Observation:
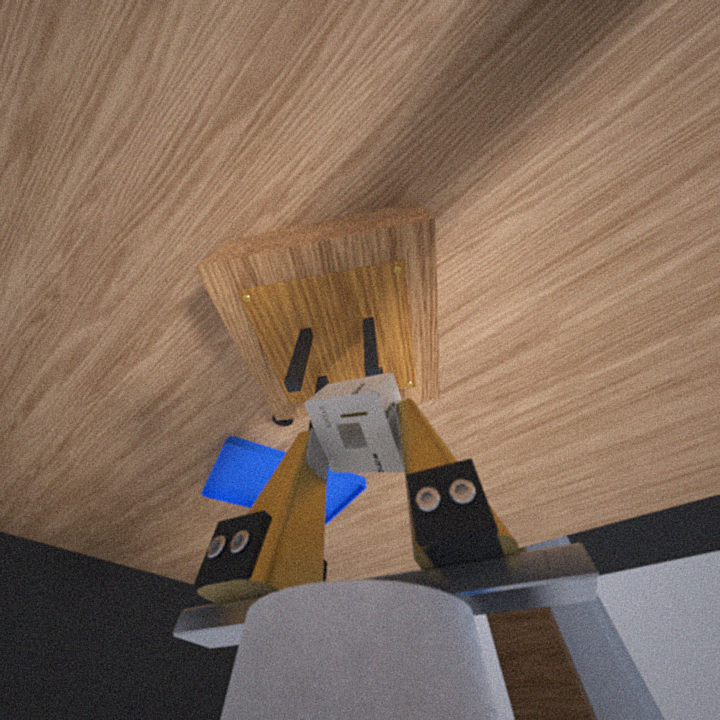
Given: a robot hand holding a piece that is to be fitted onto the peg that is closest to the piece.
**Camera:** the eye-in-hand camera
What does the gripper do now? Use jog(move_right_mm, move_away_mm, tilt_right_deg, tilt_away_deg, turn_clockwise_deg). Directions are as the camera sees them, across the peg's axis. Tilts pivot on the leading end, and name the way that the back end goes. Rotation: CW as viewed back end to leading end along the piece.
jog(2.5, 0.6, 23, 17, 13)

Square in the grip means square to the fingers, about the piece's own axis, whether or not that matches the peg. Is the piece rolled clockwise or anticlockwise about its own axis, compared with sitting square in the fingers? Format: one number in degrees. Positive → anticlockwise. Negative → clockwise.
-4

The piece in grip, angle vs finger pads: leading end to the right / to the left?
Right
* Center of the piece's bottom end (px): (369, 413)
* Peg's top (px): (372, 375)
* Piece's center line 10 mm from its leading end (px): (360, 424)
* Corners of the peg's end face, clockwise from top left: (364, 370), (378, 368), (380, 379), (366, 381)
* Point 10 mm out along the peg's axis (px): (373, 387)
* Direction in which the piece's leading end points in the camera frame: [0.41, -0.33, 0.85]
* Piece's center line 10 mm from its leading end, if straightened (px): (370, 430)
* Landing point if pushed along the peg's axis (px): (367, 374)
